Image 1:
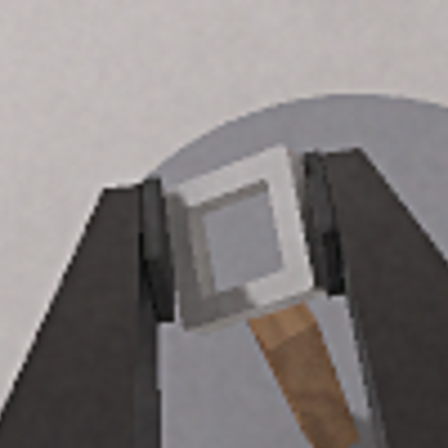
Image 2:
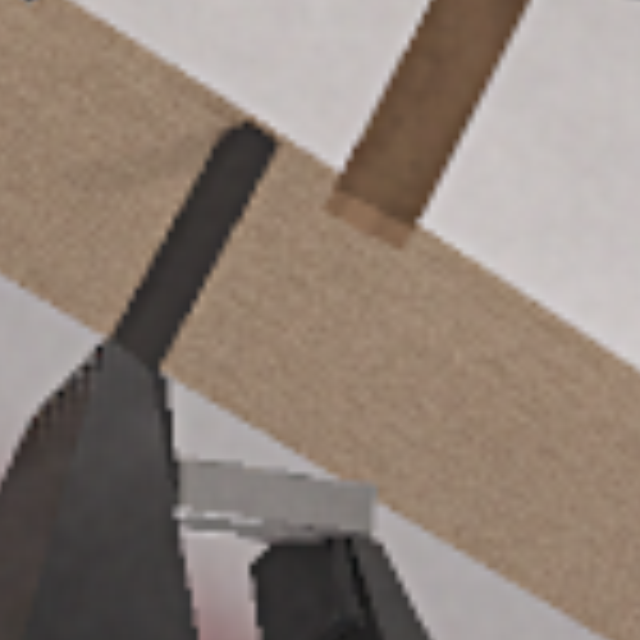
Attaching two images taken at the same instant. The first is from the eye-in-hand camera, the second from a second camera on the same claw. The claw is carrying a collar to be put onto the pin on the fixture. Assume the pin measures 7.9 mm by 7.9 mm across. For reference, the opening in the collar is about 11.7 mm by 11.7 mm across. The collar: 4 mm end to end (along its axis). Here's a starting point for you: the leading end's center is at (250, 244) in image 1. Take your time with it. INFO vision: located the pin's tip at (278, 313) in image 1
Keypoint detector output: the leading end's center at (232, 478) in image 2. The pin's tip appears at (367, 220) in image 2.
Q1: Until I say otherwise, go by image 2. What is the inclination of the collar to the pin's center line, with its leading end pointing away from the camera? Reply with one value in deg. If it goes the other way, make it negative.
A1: -1
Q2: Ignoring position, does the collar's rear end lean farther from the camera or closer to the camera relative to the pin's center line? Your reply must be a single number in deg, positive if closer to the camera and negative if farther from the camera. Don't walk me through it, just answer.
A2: -1
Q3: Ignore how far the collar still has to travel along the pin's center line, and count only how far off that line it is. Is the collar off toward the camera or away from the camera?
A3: toward the camera
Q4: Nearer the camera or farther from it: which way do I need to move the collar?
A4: Farther from it.
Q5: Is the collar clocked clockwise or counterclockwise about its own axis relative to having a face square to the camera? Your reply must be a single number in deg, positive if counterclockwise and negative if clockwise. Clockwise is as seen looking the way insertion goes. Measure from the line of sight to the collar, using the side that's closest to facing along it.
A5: -26
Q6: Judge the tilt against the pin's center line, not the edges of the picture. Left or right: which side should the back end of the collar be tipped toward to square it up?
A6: Left
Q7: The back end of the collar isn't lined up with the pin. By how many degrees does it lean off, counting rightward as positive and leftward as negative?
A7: +23°
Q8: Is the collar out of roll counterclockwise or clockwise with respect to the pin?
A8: Clockwise
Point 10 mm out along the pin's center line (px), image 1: (266, 286)
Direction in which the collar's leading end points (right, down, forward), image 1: [0.55, 0.27, 0.79]
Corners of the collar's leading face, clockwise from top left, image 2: (89, 472), (181, 456), (381, 484), (276, 498)
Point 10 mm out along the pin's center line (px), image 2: (316, 319)
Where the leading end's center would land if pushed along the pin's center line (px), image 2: (368, 216)
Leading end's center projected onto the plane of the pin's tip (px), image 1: (283, 319)
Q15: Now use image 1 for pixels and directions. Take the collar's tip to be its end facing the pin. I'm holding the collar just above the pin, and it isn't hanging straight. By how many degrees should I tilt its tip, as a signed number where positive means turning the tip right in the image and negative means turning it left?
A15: -23°
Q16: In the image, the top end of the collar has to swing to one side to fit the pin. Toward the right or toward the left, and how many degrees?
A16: Toward the right, 23°
